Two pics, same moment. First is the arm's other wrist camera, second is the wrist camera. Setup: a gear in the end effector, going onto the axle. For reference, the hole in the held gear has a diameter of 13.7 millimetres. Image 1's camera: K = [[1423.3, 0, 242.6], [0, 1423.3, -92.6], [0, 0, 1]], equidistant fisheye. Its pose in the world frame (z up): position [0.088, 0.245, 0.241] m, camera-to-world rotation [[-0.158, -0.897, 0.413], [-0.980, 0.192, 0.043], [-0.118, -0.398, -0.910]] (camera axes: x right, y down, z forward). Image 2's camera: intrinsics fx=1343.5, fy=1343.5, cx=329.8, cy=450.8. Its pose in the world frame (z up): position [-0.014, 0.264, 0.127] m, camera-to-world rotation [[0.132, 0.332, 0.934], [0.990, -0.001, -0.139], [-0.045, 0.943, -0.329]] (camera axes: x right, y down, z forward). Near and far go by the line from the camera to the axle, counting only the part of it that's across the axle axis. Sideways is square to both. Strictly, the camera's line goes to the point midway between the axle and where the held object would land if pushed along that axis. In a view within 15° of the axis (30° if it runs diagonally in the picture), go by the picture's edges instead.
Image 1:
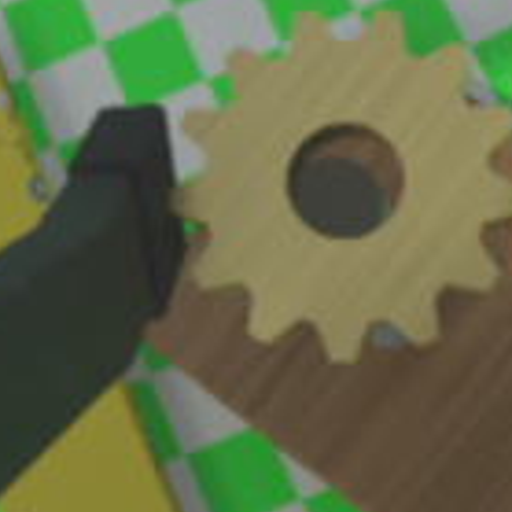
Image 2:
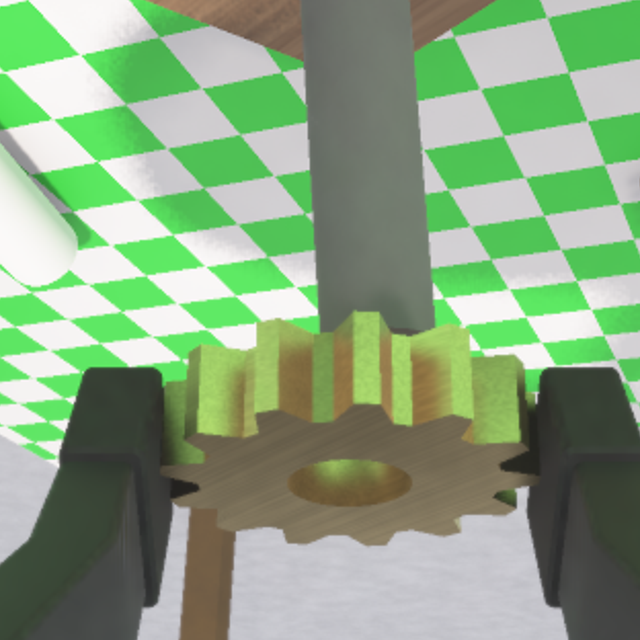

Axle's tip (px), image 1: (330, 206)
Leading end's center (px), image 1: (352, 192)
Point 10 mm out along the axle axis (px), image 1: (316, 183)
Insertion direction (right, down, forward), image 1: [0.22, 0.47, 0.86]
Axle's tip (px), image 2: (378, 347)
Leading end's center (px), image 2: (349, 401)
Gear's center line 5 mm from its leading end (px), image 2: (349, 442)
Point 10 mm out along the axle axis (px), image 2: (384, 432)
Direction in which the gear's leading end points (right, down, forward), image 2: [0.00, -0.92, 0.40]
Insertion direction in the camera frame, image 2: [-0.06, -0.97, 0.25]
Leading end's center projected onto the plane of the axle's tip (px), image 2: (345, 348)
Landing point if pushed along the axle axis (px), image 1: (360, 206)
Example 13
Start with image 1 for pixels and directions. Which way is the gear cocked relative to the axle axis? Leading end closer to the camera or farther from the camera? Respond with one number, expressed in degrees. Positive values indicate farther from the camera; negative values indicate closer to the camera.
+10
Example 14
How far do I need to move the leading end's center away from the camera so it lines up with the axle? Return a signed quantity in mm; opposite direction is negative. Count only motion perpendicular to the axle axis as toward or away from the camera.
+2.0
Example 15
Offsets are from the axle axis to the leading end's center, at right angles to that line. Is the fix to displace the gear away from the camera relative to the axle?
Yes
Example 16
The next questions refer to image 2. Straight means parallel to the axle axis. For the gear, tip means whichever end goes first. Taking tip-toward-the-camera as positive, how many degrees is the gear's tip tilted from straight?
-9 degrees
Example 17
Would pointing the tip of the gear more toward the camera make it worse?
No
